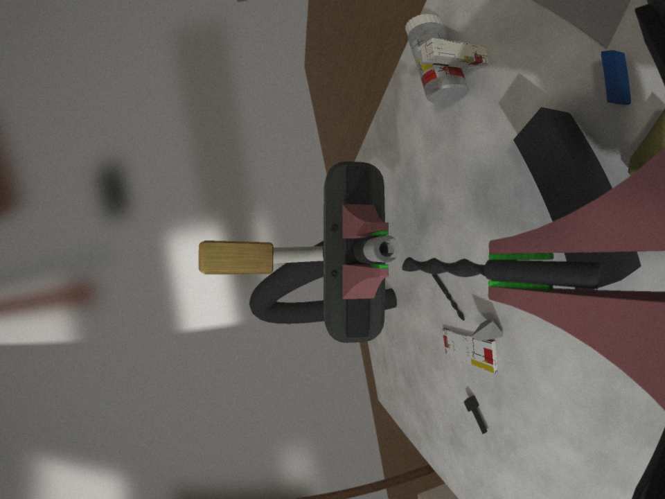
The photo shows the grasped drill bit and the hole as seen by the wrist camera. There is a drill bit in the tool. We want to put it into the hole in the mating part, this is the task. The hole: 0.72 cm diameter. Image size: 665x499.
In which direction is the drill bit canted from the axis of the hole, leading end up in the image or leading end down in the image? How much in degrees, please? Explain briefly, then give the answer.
Leading end at (405, 263)
50 mm back along its center line: (495, 269)
If it were straight, that would be at (464, 268)
The difference has a component of 2.7 px down in the image
At about 3.27 px/mm, that's 2.7 / 3.27 = 0.8 mm
Its back end leans asin(0.8 / 50) = 1° that way, so its leading end points up in the image
Answer: 1° up

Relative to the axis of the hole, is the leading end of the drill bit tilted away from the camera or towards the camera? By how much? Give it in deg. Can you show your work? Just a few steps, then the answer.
Leading end at (405, 263)
50 mm back along its center line: (495, 269)
If it were straight, that would be at (464, 268)
The difference has a component of 34.5 px away from the camera
At about 2.55 px/mm, that's 34.5 / 2.55 = 13.5 mm
Its back end leans asin(13.5 / 50) = 16° that way, so its leading end points towards the camera
Answer: 16° towards

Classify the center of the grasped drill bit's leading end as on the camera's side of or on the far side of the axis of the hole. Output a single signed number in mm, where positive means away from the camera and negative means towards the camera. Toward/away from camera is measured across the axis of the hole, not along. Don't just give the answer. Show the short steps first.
Leading end at (405, 263), hole at (387, 248)
Gap along the axis ≈ 0.7 mm
Pushed straight in, it lands at (405, 263)
Its miss has a component of 18.3 px away from the camera
Scale that way ≈ 2.07 px/mm
Offset = 18.3 / 2.07 = 8.8 mm
Answer: +8.8

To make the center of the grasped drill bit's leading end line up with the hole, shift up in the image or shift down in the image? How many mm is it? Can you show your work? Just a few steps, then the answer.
Leading end at (405, 263), hole at (387, 248)
Gap along the axis ≈ 0.7 mm
Pushed straight in, it lands at (405, 263)
Its miss has a component of 15.0 px down in the image
Scale that way ≈ 2.21 px/mm
Offset = 15.0 / 2.21 = 6.8 mm
Answer: 6.8 mm up

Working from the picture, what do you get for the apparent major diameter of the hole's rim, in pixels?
16

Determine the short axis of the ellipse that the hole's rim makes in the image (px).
15

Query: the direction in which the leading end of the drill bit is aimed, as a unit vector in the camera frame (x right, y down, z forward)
[-0.37, 0.00, 0.93]

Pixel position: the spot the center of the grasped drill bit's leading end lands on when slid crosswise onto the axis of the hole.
(387, 248)

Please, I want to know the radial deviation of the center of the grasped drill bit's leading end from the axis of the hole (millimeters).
11.2
